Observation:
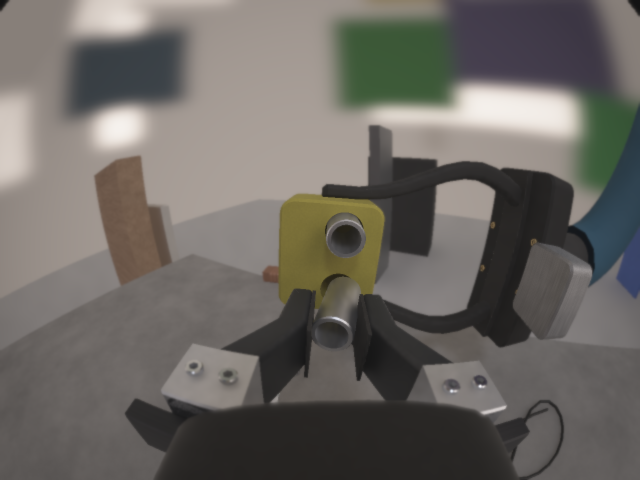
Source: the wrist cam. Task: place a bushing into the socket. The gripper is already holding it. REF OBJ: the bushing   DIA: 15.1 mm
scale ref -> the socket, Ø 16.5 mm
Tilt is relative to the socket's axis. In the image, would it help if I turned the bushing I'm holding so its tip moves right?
No
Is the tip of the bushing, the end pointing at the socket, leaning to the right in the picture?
Yes
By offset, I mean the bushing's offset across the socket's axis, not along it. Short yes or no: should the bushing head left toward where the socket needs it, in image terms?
Yes
